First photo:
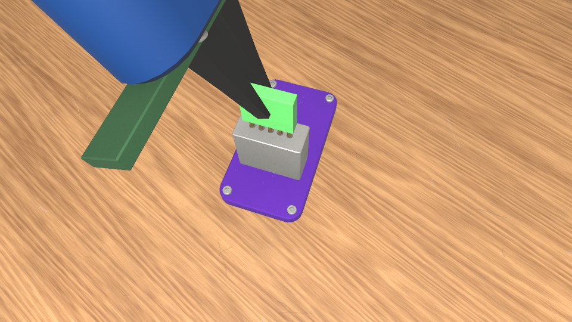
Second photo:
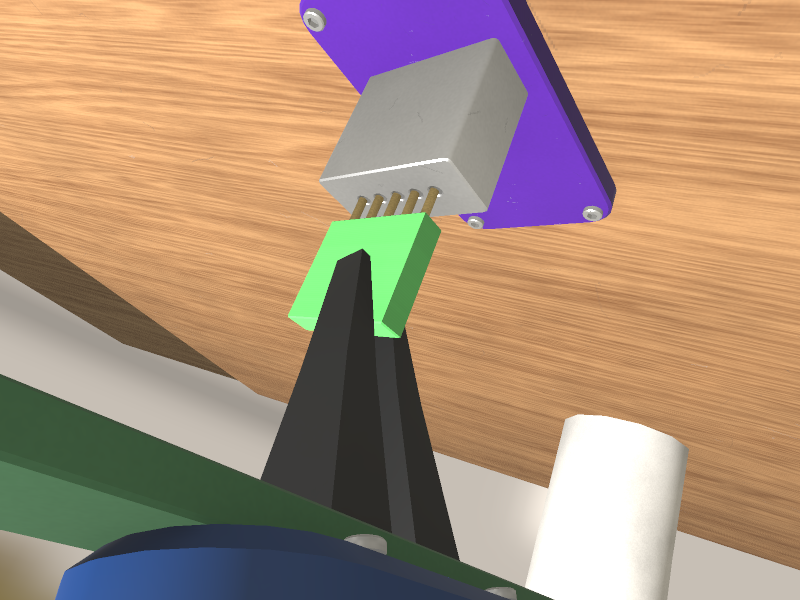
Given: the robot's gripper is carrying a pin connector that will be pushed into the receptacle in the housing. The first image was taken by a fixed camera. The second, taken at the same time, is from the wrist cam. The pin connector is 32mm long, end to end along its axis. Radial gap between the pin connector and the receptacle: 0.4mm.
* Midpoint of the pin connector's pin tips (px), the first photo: [270, 130]
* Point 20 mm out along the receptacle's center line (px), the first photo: [268, 107]
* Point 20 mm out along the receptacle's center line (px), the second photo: [364, 274]
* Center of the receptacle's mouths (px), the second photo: [397, 196]
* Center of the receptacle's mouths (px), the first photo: [270, 130]
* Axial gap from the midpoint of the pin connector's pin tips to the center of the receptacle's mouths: 0.2 mm

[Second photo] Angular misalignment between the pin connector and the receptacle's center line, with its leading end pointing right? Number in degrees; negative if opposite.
0
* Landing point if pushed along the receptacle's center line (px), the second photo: [397, 195]
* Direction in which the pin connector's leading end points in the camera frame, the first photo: [0.02, 0.46, 0.89]
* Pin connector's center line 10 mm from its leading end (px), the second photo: [380, 233]
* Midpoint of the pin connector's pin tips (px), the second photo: [396, 195]
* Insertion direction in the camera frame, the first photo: [0.02, 0.46, 0.89]
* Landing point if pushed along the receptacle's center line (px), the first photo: [270, 130]

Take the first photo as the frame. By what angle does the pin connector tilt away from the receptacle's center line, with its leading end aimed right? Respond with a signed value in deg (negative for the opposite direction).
0
